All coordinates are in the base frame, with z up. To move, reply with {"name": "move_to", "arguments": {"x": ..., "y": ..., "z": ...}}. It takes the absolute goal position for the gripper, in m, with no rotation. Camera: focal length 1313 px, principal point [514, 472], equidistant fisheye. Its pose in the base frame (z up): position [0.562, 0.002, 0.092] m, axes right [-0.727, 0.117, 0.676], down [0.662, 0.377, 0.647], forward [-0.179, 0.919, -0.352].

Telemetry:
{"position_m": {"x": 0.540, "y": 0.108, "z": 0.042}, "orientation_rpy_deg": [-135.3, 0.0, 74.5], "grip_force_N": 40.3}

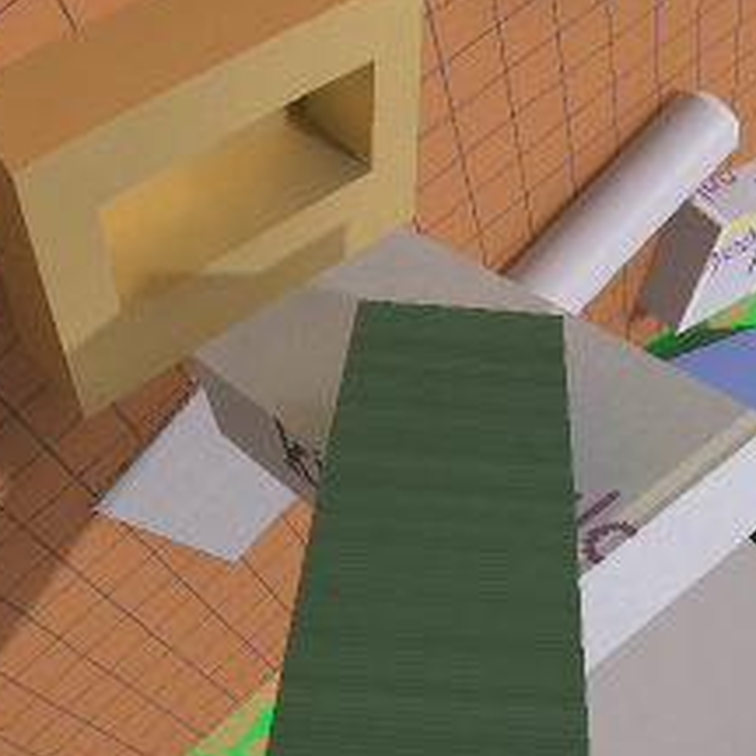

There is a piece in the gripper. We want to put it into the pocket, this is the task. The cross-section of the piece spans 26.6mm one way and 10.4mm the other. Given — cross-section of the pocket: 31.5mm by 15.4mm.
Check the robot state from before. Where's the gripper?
{"x": 0.540, "y": 0.108, "z": 0.042}
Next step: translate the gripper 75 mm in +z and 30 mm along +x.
{"name": "move_to", "arguments": {"x": 0.570, "y": 0.108, "z": 0.117}}
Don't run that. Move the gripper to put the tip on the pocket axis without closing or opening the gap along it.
{"name": "move_to", "arguments": {"x": 0.537, "y": 0.094, "z": 0.042}}
